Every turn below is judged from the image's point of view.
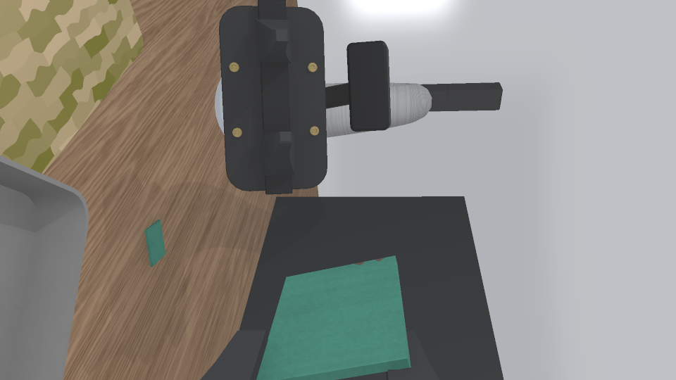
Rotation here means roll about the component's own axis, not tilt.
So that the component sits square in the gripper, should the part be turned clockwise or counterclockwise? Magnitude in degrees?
12° clockwise

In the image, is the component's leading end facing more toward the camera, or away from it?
away
